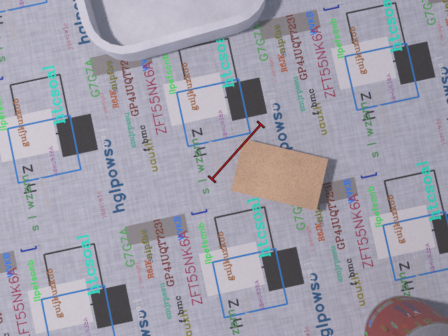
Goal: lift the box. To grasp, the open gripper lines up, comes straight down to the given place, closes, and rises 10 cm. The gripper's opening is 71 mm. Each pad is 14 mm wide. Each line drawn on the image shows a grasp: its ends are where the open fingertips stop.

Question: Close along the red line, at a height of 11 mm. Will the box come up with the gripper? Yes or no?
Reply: No
